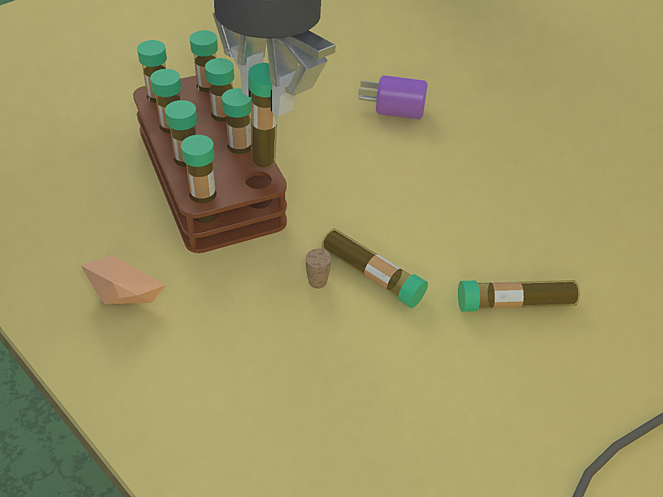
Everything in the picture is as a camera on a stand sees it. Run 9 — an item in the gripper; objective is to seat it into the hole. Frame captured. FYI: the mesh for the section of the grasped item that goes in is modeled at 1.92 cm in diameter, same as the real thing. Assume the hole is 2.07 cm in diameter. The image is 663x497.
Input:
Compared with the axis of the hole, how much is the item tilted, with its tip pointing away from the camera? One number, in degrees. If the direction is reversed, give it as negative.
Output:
6
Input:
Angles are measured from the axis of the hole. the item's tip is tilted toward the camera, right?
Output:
no
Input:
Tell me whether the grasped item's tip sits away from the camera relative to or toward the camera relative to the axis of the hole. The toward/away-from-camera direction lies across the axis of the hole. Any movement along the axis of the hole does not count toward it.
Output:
away
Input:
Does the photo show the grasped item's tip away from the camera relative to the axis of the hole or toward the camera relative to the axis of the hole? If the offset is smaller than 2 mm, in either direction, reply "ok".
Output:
away
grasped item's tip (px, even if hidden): [263, 161]
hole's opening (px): [258, 180]
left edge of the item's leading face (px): [252, 161]
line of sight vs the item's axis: 43°
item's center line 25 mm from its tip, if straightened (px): [262, 135]
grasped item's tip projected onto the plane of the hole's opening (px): [263, 174]
